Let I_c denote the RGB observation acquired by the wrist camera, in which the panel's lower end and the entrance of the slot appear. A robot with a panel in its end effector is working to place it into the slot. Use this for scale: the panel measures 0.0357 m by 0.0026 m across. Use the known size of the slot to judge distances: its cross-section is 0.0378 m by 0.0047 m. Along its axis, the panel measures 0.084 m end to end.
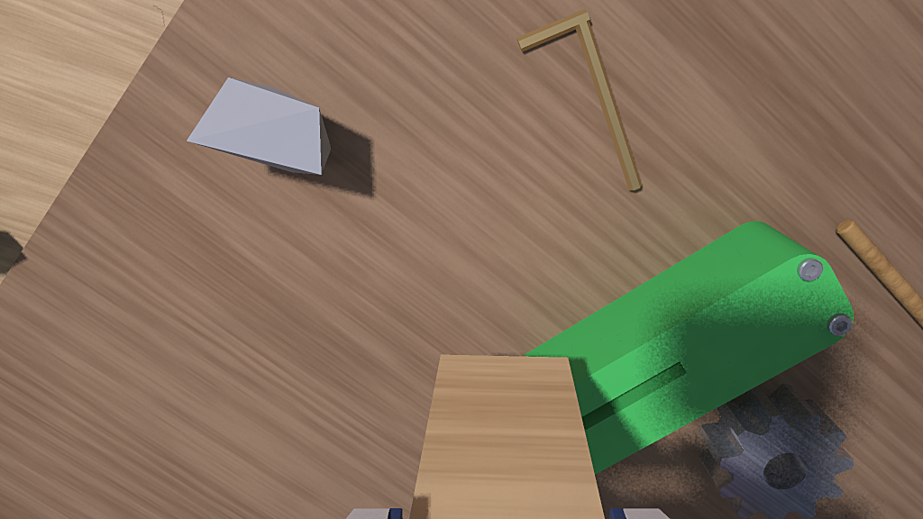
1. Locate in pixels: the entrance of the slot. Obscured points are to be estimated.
[628, 398]
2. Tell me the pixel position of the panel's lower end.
[503, 359]
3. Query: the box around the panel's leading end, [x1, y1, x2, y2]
[440, 354, 567, 365]
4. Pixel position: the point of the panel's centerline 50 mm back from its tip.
[505, 467]
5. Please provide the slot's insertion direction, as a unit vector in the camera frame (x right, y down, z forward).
[0.00, -0.32, 0.95]
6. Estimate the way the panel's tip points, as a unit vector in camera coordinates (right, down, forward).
[0.05, -0.30, 0.95]
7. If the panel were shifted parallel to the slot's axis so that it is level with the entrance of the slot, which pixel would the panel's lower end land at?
[501, 344]
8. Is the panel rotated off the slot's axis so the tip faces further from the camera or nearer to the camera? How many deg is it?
further, 2°
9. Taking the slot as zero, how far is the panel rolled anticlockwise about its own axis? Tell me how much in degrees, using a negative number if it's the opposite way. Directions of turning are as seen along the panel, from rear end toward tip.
-34
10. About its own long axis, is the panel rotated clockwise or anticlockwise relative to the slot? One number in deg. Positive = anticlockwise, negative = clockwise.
-34
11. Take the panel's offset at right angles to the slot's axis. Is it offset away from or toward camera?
Toward
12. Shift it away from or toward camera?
Away
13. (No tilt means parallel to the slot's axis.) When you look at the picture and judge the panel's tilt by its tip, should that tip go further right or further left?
The tip should go further left.
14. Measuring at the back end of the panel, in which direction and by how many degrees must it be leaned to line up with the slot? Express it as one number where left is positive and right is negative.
-3°
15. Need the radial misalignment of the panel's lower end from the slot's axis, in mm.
43.0 mm
